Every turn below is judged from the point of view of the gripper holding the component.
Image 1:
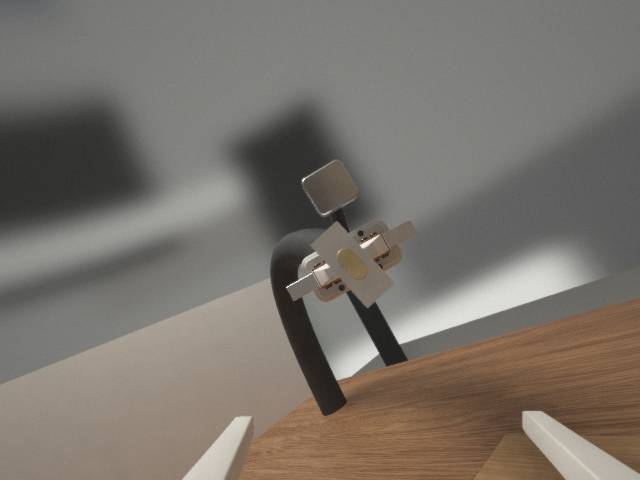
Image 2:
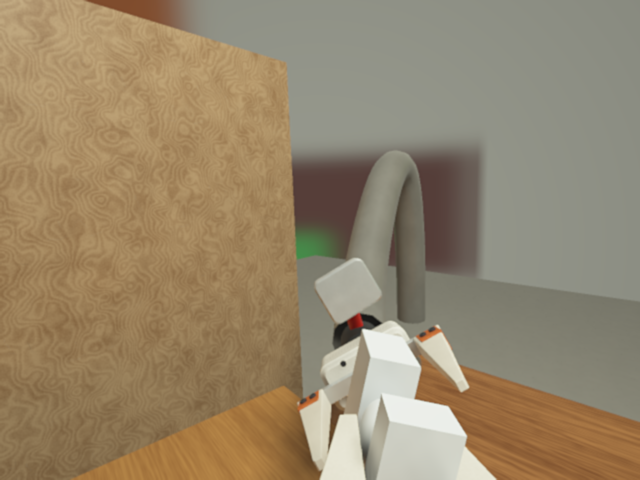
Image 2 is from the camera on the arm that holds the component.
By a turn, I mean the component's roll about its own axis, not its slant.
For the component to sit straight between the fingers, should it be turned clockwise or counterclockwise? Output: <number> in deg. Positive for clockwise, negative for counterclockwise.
-13.6
